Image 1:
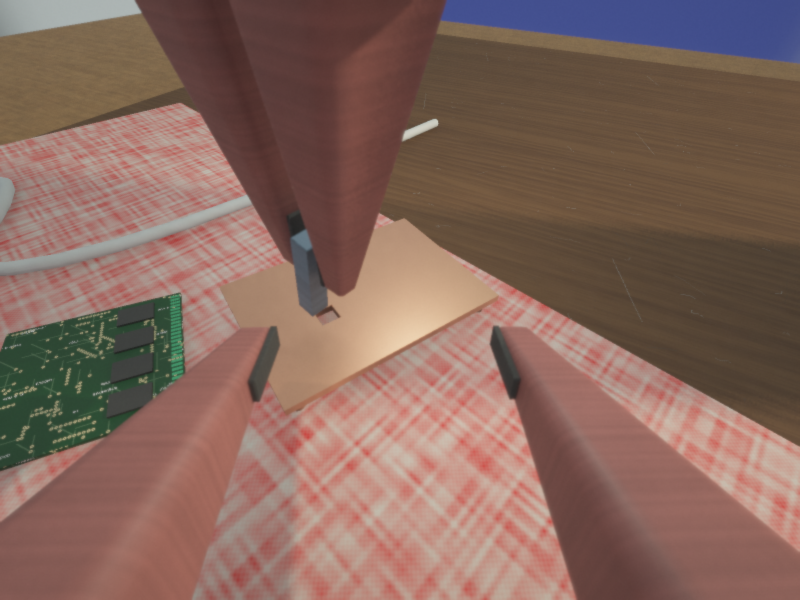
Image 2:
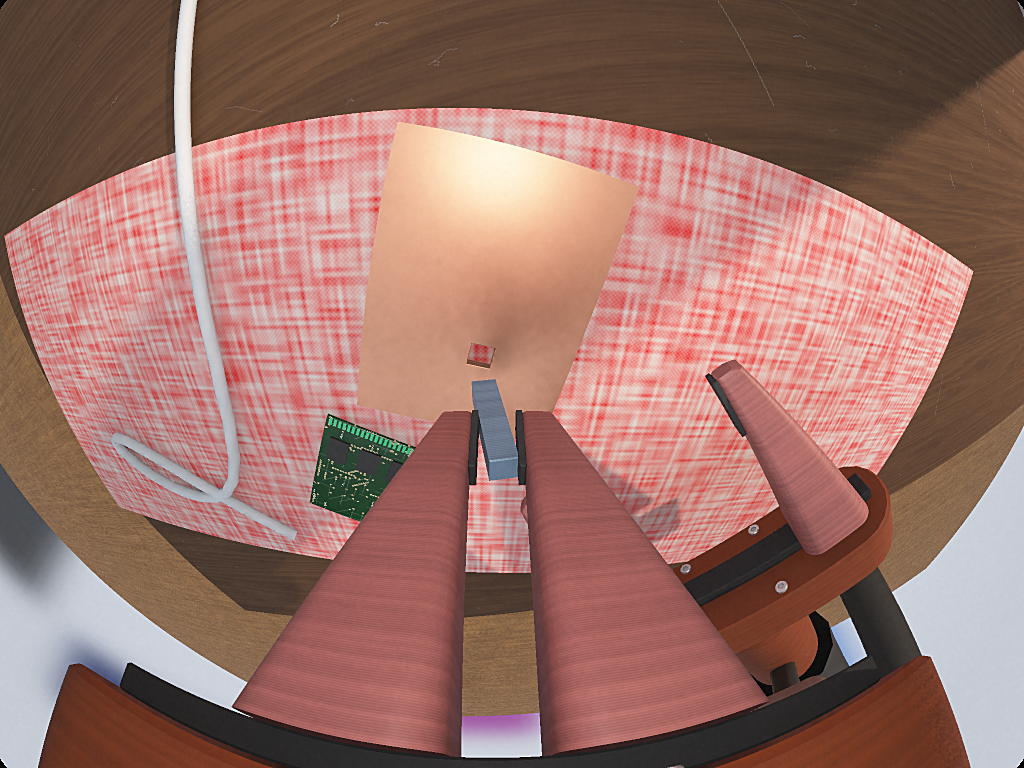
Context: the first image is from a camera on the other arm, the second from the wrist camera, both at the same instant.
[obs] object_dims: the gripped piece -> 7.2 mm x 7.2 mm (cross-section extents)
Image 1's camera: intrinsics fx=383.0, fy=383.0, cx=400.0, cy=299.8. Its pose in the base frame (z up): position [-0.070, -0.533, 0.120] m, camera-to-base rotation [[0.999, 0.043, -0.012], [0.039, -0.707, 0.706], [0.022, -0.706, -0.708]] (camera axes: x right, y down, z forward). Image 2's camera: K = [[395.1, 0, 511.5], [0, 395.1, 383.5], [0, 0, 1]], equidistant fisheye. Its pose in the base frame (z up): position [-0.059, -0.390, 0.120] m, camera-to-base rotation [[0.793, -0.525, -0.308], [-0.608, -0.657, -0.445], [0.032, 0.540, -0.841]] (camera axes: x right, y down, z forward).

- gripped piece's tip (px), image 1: (313, 305)
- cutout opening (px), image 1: (327, 314)
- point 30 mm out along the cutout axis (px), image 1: (317, 253)
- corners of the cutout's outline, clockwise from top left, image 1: (313, 312), (331, 304), (340, 316), (322, 325)
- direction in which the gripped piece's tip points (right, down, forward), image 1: [-0.13, 0.60, 0.79]
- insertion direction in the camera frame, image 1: [-0.02, 0.71, 0.71]
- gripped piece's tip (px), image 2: (483, 389)
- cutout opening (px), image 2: (480, 356)
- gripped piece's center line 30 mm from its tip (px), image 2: (501, 459)
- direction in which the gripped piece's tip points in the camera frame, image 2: [-0.20, -0.56, 0.80]
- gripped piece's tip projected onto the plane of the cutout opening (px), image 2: (484, 372)
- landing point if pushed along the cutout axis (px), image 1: (317, 324)

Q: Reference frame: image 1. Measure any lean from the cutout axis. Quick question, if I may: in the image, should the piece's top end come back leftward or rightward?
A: It should come back 4° leftward.

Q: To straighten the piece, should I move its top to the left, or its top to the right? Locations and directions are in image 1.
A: Top to the left

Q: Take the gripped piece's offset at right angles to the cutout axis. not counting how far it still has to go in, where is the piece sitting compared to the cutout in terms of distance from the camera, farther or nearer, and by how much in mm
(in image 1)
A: nearer, 4.1 mm

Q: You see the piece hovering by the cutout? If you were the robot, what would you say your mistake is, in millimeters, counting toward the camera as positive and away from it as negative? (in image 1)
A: +4.1 mm

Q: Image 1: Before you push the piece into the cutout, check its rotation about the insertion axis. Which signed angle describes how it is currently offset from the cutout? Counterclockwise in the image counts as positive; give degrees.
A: +14°

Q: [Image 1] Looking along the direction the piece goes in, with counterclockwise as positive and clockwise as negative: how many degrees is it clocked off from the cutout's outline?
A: 14°

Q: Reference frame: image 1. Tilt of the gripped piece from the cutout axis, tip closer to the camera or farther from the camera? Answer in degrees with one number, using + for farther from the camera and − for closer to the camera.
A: 9

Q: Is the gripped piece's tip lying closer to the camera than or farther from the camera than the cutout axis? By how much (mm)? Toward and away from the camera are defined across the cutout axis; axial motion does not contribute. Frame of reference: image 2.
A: farther, 5.7 mm

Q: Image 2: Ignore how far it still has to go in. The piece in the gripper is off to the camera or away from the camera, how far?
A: Away from the camera, 5.7 mm.
